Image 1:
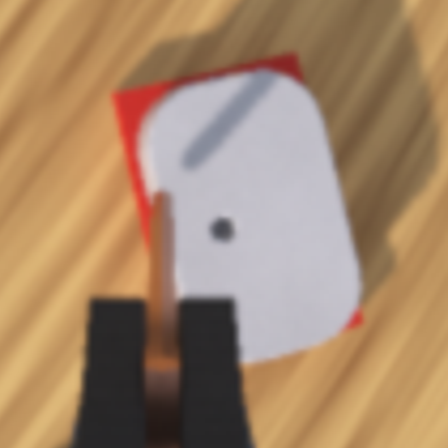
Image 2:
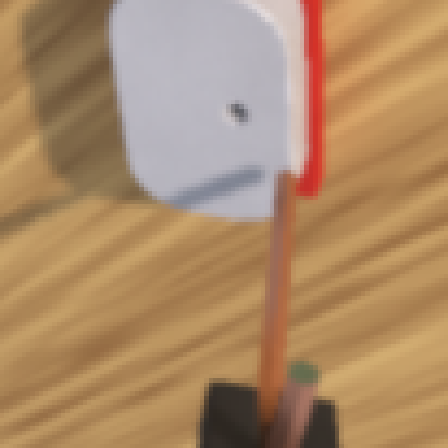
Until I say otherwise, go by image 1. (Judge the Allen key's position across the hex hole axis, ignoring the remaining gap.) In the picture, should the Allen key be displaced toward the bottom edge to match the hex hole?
Yes
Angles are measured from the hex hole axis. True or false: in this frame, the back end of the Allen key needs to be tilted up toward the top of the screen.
True
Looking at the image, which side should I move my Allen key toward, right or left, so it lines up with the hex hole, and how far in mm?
Right, 10.4 mm
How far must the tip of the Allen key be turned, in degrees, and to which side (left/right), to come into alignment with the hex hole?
9.9 degrees, left
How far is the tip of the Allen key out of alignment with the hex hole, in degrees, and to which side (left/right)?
9.9 degrees, right
